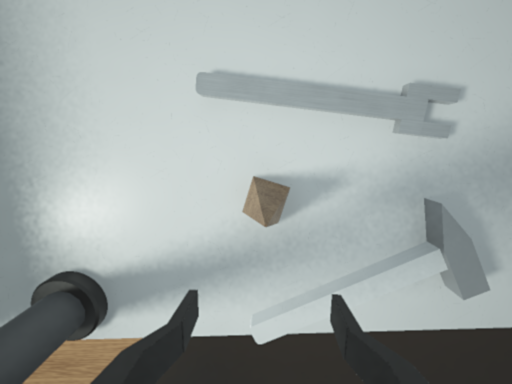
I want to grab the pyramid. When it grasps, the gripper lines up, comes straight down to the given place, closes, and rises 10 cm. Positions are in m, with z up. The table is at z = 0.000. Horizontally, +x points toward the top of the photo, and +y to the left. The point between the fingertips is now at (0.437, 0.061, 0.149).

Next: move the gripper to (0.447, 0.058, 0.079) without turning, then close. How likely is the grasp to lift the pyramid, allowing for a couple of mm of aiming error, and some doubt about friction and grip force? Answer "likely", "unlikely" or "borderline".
unlikely
